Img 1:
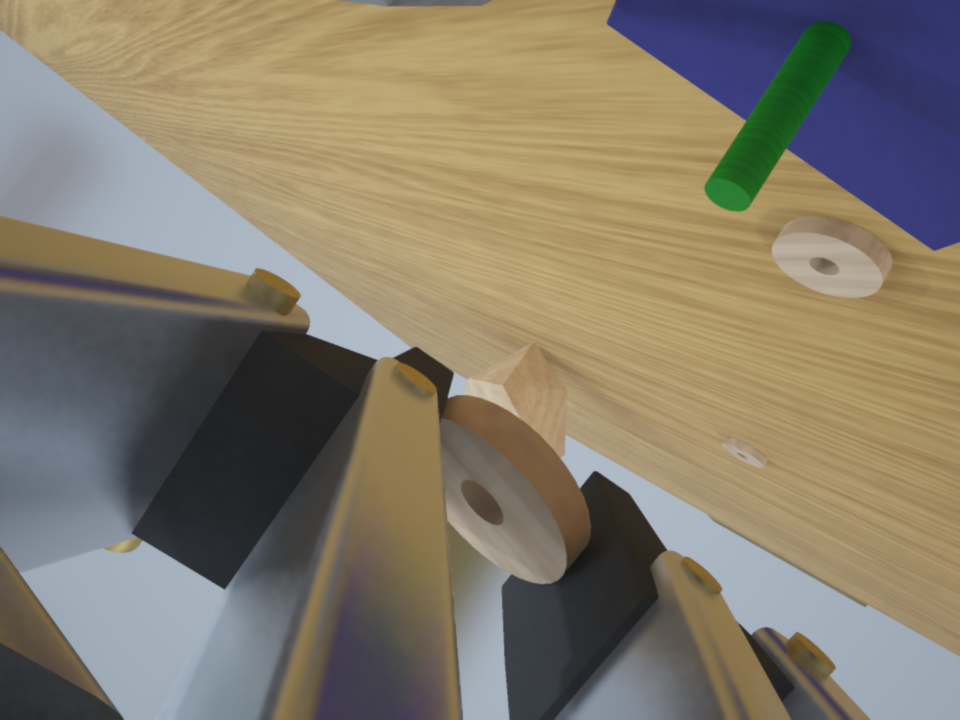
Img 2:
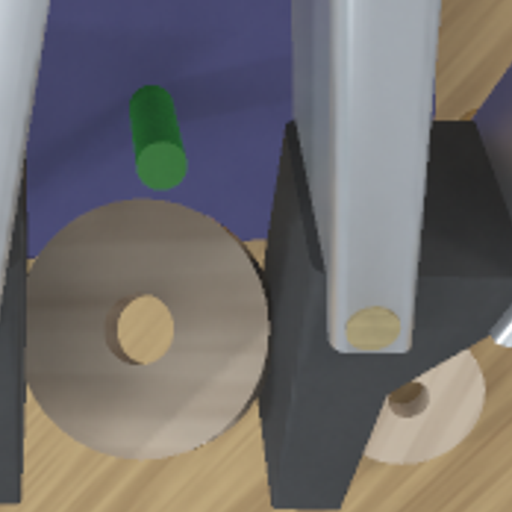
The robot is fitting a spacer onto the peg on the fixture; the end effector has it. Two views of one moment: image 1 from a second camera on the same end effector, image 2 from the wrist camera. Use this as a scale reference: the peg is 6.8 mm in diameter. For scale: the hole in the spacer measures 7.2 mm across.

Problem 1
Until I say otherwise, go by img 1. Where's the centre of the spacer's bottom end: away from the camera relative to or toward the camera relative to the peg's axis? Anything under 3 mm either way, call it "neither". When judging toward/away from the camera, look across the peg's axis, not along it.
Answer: neither

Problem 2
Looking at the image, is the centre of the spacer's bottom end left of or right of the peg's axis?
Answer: left

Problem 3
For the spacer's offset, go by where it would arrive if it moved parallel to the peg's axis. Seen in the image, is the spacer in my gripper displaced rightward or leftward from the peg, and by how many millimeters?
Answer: Leftward, 4.1 mm

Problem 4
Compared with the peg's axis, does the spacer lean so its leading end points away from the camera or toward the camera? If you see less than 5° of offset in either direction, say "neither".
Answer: away

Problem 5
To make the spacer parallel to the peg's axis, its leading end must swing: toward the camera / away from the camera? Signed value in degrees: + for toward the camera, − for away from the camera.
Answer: 29
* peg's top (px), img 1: (726, 195)
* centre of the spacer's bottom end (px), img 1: (507, 476)
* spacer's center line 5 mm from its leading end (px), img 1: (482, 501)
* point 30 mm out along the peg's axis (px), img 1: (613, 371)
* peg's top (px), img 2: (161, 166)
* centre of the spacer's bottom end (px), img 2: (151, 330)
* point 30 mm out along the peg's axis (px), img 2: (176, 248)
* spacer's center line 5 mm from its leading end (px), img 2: (139, 329)
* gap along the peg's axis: 49.4 mm
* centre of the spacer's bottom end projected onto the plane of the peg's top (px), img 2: (132, 175)
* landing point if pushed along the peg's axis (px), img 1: (700, 182)
